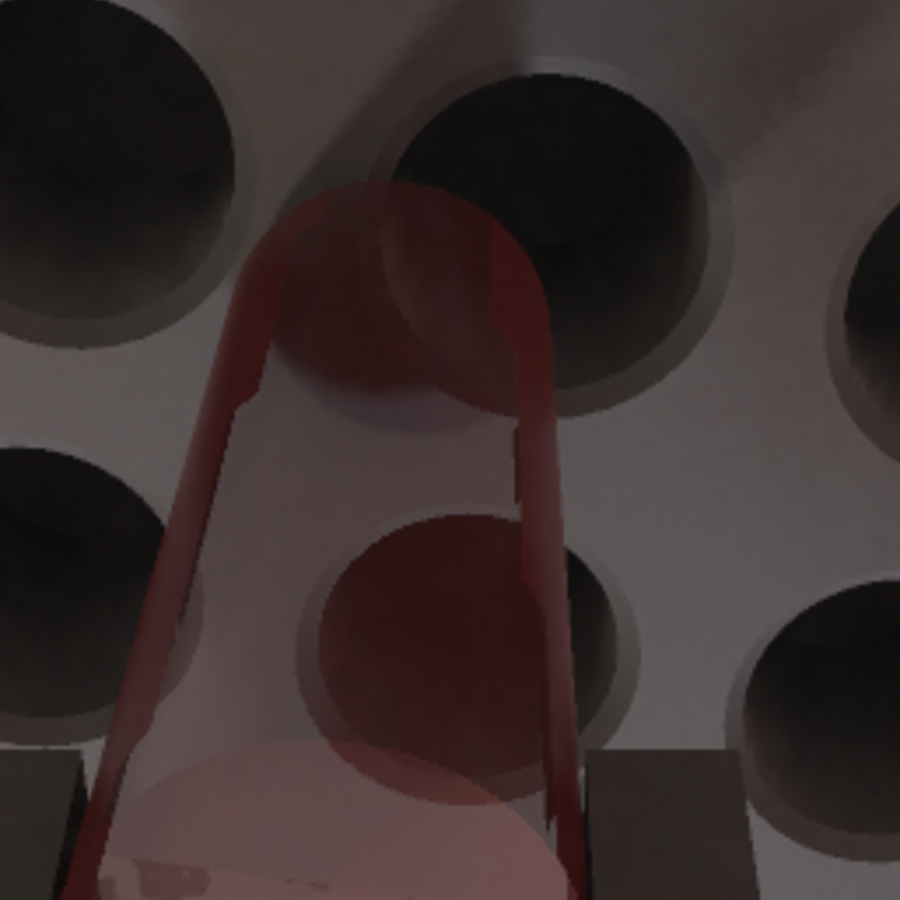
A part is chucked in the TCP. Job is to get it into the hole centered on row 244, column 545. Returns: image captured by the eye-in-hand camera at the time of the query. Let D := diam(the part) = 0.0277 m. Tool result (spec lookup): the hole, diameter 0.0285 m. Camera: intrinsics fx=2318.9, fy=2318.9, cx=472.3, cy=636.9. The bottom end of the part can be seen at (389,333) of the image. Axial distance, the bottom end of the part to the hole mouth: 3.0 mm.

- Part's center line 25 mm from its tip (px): (377,450)
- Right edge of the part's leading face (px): (534,334)
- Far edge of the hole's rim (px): (542,398)
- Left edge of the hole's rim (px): (379,243)
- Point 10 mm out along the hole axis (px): (548,285)
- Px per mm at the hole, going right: 11.7
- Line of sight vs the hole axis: 19.0°
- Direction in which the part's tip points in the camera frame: [0.01, -0.47, 0.88]
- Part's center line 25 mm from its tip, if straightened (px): (379,451)
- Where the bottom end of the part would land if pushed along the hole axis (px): (390,320)

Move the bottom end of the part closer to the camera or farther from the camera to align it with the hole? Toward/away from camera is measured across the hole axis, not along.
Closer

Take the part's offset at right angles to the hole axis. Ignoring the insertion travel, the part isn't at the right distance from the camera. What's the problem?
It's too far from the camera.
